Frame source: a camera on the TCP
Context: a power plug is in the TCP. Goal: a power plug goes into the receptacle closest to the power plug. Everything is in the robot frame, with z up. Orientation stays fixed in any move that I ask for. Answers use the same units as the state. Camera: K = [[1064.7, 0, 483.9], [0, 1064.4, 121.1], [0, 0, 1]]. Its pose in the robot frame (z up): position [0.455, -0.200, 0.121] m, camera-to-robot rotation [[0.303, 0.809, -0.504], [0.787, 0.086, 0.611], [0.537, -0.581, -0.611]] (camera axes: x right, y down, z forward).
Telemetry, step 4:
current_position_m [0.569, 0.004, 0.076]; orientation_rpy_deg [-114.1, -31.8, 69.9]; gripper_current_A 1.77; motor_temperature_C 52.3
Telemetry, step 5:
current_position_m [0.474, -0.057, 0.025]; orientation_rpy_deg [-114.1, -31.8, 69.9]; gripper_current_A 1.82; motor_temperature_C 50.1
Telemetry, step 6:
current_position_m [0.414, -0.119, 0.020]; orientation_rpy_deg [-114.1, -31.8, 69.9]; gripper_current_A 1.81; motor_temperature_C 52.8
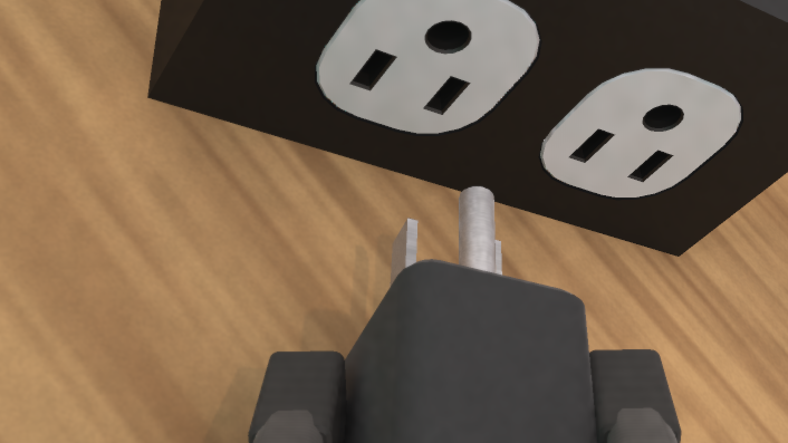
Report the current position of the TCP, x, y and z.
[0.414, -0.119, 0.020]
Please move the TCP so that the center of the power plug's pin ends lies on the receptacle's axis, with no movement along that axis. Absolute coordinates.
[0.412, -0.126, 0.026]
